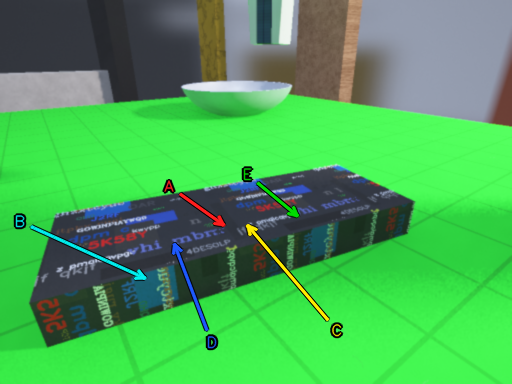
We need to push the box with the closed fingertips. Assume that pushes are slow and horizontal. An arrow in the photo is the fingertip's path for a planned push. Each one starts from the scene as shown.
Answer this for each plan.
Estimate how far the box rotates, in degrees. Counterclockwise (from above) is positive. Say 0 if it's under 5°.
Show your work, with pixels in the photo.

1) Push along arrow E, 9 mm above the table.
Center of mass: [242, 224]
Path: [258, 183] to [297, 215]
Looking along the push, its line passes 35 mm left of the center of mass.
Pushing on the left turns it clockwise.
Answer: -26

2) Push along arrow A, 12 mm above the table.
Center of mass: [242, 224]
Path: [180, 194] to [223, 224]
Looking along the push, its line passes 10 mm right of the center of mass.
Pushing on the right turns it counterclockwise.
Answer: 19

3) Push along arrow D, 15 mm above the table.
Center of mass: [242, 224]
Path: [206, 329] to [174, 244]
Looking along the push, its line passes 39 mm left of the center of mass.
Pushing on the left turns it clockwise.
Answer: -19
